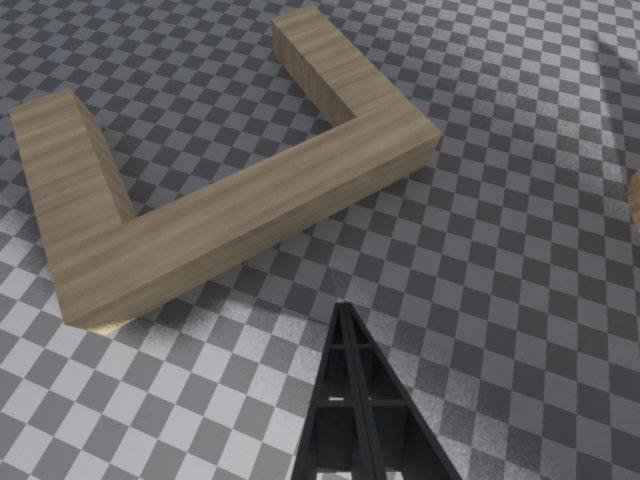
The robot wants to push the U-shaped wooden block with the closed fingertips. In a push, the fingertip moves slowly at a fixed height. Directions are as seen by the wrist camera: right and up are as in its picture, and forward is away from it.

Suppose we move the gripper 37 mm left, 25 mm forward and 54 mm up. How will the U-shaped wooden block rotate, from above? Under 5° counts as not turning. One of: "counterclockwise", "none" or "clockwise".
none
